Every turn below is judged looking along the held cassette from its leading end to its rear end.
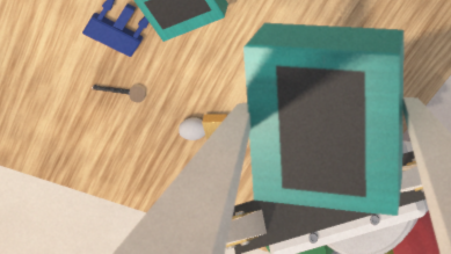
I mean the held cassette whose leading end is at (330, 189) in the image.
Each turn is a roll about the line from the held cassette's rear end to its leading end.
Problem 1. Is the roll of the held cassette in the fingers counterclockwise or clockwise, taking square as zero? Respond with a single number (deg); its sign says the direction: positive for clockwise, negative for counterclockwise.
-12

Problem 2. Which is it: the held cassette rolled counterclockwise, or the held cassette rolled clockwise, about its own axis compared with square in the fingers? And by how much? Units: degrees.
Counterclockwise, 12°
